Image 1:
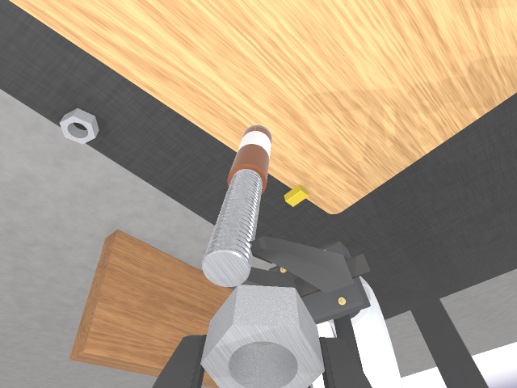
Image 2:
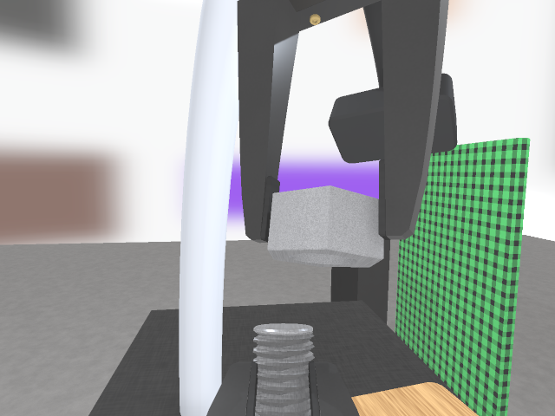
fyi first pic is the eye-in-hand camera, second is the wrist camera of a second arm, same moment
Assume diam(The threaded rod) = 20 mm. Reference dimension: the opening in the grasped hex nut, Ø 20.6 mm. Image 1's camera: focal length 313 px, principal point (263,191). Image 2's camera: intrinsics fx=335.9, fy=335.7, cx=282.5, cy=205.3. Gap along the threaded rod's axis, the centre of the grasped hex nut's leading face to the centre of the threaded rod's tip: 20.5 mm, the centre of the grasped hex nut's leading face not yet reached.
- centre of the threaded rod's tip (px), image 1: (225,270)
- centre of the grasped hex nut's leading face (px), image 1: (263,323)
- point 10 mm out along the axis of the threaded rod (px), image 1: (221,288)
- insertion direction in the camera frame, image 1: [0.06, -0.46, 0.88]
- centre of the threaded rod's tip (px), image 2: (283,326)
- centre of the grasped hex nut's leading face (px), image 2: (322,259)
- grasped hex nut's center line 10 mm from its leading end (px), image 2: (324,227)
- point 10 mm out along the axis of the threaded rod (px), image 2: (283,294)
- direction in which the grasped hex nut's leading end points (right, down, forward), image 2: [-0.09, 0.95, -0.29]
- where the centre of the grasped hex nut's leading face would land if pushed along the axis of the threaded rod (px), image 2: (324,331)
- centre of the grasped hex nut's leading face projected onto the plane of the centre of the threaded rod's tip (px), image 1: (266,280)
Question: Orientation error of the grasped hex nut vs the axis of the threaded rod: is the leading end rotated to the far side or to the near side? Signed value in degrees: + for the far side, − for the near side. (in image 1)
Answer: 6
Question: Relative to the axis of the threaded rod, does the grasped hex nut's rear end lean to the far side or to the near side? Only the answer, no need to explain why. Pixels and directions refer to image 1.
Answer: near side
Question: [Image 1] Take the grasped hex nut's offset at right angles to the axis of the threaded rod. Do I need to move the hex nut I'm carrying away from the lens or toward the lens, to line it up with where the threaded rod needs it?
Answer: I need to move it toward the lens.
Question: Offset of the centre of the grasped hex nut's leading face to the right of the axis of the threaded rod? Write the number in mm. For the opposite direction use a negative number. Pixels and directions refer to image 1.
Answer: 16.9
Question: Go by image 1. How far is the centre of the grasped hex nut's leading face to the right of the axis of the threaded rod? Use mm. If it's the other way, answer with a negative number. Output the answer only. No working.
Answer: 16.9
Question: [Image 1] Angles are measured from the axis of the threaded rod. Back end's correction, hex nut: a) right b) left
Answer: b
